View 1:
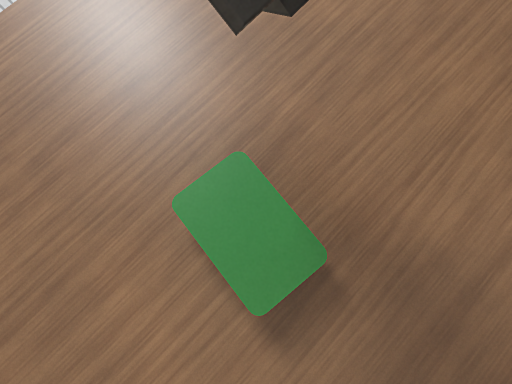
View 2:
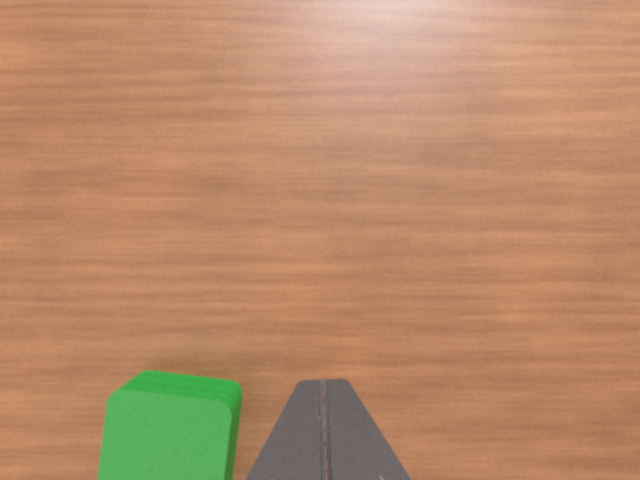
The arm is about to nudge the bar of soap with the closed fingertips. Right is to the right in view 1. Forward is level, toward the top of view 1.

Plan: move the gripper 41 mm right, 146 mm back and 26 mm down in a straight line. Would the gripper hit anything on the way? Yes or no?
No
